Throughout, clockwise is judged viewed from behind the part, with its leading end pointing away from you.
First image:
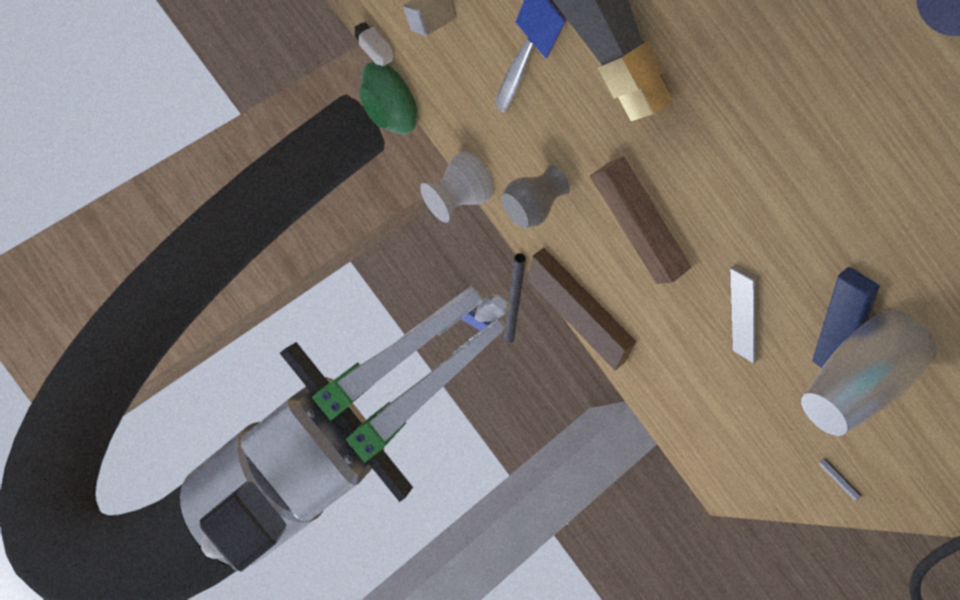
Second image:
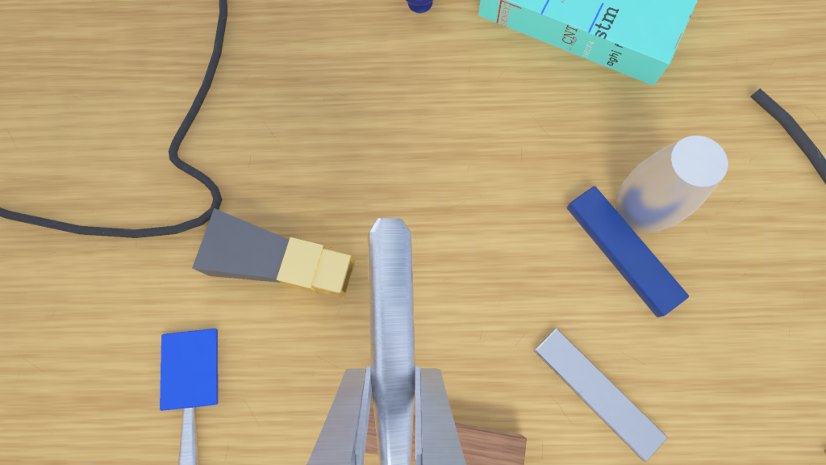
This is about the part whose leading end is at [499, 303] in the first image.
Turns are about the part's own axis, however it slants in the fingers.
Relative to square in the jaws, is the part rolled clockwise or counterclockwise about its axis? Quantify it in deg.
20 degrees clockwise

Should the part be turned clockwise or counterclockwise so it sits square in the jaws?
counterclockwise
